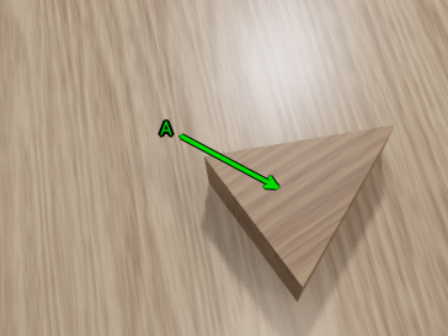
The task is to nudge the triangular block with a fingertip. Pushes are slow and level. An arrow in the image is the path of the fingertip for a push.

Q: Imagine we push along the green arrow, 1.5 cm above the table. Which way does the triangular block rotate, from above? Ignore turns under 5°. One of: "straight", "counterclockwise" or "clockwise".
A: counterclockwise
